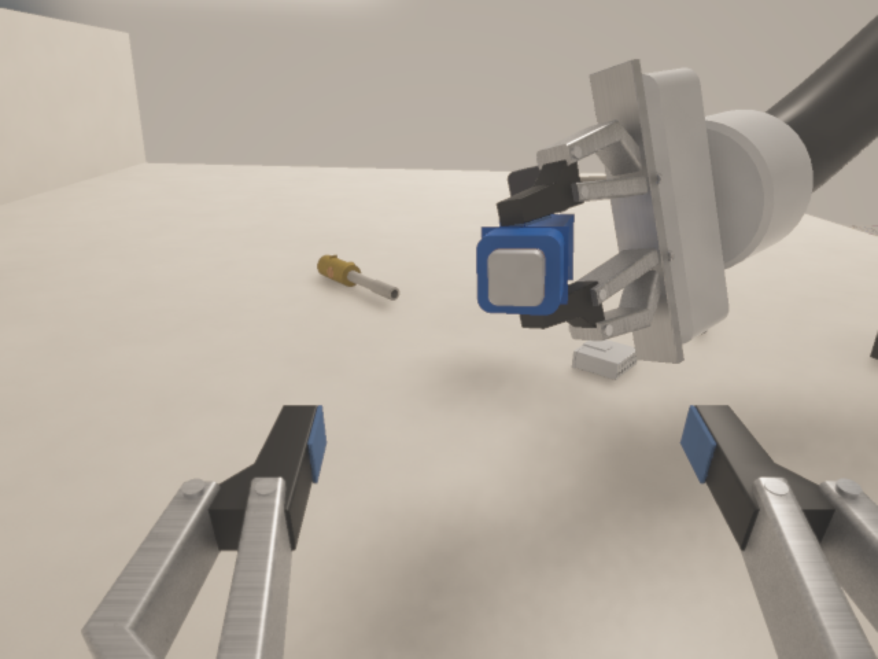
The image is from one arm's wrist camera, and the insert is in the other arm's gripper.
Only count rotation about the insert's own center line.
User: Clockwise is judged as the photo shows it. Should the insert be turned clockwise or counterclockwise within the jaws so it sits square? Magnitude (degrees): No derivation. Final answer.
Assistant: 11° counterclockwise
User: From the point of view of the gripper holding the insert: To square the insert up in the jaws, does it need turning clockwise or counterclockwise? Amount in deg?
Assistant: 11° clockwise
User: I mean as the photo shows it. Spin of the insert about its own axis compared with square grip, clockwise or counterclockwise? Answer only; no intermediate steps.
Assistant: Clockwise
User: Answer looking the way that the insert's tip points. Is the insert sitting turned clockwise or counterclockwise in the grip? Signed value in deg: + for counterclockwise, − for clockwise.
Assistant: +11
